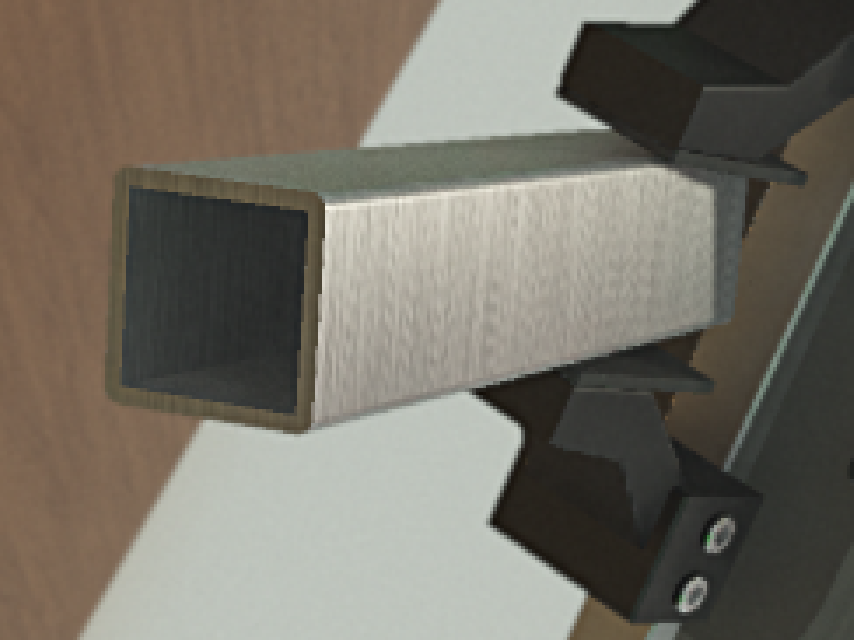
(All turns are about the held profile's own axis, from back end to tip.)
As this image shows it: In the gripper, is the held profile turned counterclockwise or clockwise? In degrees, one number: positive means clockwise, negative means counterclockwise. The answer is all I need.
-18.6
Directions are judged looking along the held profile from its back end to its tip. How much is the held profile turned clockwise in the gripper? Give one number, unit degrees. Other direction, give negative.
18.6
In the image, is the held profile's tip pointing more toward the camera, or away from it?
Toward
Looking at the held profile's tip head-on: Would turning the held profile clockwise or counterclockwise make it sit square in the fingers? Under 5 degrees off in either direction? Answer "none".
Clockwise
